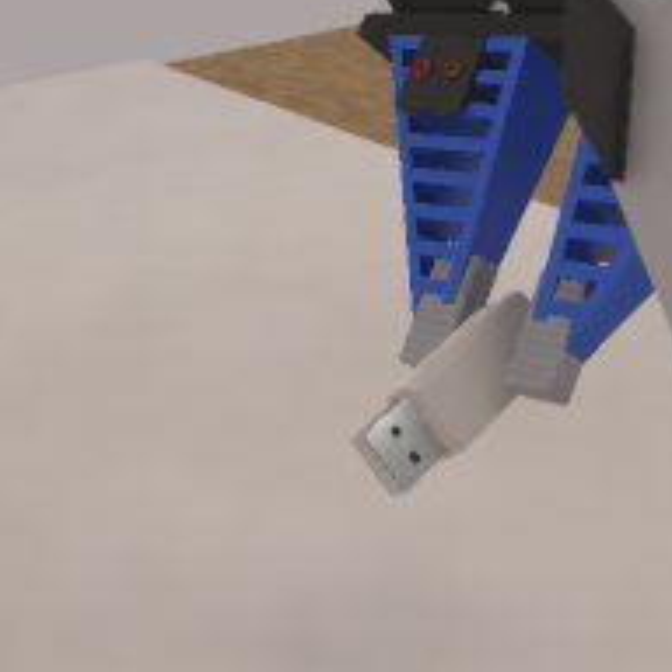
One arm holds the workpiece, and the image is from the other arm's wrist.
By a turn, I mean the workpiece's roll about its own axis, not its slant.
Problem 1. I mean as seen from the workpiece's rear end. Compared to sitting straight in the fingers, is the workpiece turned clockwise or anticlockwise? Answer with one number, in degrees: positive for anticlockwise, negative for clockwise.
-28
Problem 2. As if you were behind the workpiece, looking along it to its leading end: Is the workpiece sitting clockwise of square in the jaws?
Yes
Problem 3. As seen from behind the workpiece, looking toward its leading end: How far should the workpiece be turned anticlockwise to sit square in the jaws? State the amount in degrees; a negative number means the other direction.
28
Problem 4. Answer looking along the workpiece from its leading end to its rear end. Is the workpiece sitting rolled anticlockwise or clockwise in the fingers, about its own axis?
Anticlockwise
